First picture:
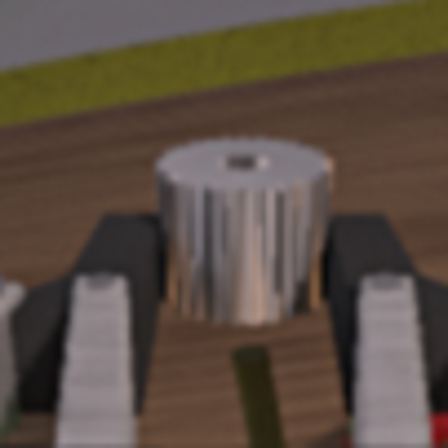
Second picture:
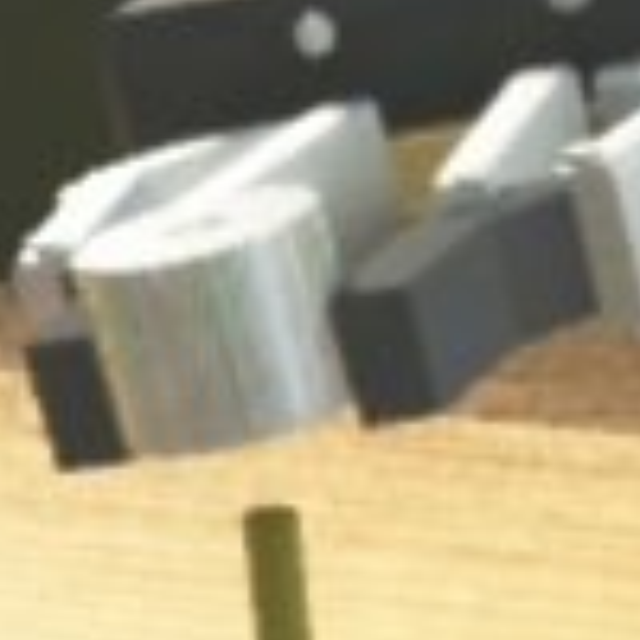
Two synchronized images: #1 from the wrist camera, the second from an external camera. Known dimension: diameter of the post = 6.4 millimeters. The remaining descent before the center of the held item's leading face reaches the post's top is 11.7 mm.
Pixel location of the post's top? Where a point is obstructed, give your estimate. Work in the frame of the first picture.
[249, 353]
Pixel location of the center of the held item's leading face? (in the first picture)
[243, 288]
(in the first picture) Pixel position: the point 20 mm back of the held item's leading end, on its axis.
[243, 172]
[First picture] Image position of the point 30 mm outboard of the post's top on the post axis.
[218, 187]
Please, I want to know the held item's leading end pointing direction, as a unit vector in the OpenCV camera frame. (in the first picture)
[0.00, 0.92, 0.39]
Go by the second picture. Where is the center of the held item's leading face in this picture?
[247, 415]
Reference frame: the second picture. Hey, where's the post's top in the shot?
[269, 513]
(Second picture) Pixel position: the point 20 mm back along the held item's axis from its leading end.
[198, 241]
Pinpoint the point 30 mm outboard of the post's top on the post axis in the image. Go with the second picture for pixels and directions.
[240, 252]
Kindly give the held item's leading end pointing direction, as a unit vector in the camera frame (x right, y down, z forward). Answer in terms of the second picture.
[0.21, 0.93, 0.30]
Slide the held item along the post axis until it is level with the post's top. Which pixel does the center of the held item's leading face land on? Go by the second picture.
[259, 516]
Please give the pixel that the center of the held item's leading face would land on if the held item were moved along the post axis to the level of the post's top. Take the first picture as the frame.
[255, 350]
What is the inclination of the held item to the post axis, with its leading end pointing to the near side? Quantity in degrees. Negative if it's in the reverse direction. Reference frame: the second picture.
+4
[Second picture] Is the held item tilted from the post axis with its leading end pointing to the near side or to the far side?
near side
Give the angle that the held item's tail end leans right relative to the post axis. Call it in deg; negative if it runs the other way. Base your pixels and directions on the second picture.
-9
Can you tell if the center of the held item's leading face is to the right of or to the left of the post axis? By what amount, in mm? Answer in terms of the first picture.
right, 1 mm
